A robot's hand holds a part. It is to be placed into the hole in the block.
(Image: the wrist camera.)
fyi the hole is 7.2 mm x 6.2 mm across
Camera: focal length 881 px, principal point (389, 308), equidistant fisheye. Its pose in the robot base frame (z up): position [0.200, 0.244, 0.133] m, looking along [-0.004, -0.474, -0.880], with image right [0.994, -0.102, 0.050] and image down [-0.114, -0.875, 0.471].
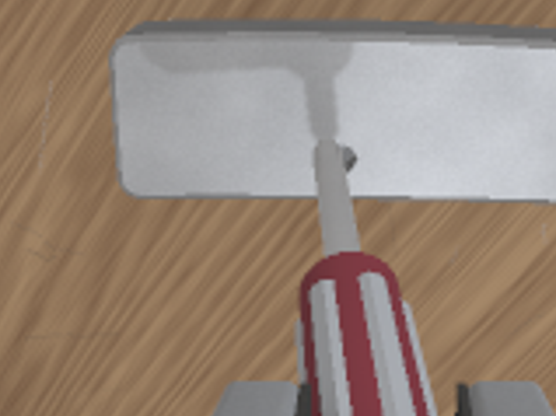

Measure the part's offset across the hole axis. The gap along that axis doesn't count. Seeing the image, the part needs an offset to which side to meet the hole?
The right
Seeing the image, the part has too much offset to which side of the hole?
The left
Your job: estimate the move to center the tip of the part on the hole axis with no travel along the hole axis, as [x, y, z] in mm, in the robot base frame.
[2.7, -4.2, 0.0]
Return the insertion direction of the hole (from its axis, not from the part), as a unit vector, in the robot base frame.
[0.00, 0.00, -1.00]
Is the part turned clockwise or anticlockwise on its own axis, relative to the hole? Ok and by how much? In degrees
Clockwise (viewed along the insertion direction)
Unclear from this view: probably between 16 degrees clockwise and 15 degrees anticlockwise. I'd look again from closer, or from another side.
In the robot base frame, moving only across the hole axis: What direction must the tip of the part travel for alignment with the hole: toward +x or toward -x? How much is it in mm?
2.7 mm +x
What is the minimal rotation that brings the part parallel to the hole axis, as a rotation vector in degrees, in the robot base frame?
[-7, -4, 0]
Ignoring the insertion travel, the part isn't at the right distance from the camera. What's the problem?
It's too close to the camera.
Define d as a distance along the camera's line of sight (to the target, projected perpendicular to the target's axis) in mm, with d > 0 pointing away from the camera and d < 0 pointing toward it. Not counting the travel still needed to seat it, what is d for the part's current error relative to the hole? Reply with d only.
-3.8
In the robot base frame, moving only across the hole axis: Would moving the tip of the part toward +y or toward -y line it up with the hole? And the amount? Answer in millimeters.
4.2 mm -y
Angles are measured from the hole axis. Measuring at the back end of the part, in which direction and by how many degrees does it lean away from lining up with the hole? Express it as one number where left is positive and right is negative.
-5°
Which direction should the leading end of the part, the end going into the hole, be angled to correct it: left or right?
right
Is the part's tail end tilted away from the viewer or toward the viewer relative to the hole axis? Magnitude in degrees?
7 degrees away
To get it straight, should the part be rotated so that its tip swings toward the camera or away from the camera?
Away from the camera
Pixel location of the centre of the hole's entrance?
(341, 159)
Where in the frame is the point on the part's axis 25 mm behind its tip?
(335, 205)
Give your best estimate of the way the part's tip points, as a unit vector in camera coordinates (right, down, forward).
[-0.13, -0.57, 0.81]
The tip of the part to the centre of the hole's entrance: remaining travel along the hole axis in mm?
5.9 mm
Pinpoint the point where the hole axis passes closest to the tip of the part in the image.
(341, 167)
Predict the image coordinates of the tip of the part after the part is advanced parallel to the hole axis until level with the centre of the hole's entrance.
(327, 142)
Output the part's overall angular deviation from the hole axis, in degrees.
8
